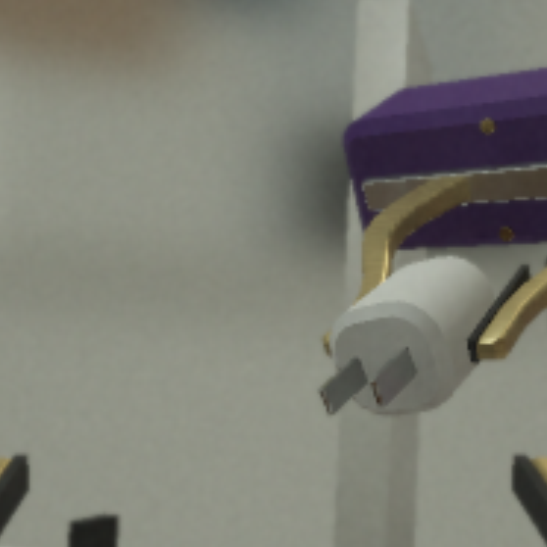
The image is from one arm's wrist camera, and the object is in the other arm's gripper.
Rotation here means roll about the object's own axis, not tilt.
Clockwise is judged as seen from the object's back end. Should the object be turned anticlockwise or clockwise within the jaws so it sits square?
Anticlockwise
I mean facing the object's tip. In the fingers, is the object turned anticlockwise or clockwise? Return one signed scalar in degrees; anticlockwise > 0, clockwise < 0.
11
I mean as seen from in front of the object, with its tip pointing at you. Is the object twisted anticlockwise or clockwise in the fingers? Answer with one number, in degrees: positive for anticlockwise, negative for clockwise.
11
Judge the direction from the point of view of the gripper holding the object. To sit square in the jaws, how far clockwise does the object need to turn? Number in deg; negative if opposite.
-11
